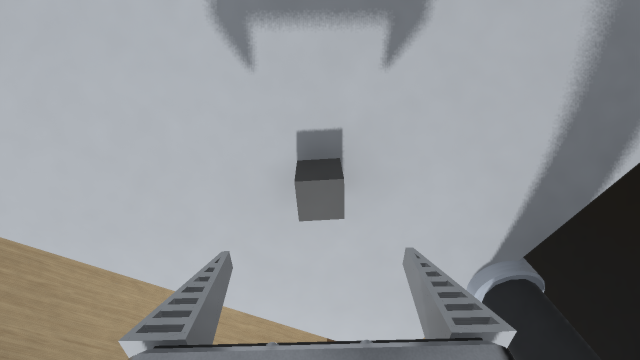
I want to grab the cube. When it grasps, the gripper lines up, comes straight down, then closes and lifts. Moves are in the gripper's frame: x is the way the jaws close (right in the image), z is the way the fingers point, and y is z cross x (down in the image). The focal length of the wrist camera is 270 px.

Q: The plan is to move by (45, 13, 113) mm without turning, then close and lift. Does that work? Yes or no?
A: No

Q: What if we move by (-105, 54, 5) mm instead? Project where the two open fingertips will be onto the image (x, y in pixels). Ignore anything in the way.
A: (95, 314) and (242, 310)

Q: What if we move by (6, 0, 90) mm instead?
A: (265, 183) and (381, 181)

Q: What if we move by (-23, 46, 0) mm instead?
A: (208, 309) and (360, 306)

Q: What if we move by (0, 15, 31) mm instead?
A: (246, 242) and (388, 239)

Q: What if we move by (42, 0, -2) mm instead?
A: (302, 260) and (475, 256)

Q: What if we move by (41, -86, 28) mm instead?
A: (296, 99) and (488, 96)

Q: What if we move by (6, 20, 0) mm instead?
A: (245, 282) and (408, 278)

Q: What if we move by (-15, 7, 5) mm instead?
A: (210, 262) and (375, 258)
